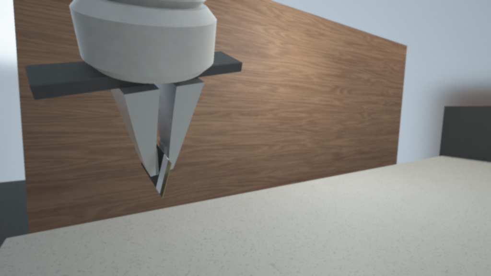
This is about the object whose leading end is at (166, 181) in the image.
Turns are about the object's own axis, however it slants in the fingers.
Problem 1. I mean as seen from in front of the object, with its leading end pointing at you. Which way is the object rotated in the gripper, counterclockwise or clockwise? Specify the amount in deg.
14° clockwise

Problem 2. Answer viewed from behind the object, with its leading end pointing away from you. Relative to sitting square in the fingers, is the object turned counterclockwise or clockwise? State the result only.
Counterclockwise

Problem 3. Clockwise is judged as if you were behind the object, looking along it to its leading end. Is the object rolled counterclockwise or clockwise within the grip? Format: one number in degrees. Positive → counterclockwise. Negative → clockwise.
14

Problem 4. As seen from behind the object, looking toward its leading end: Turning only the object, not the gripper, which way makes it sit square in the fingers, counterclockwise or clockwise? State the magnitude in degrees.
14° clockwise
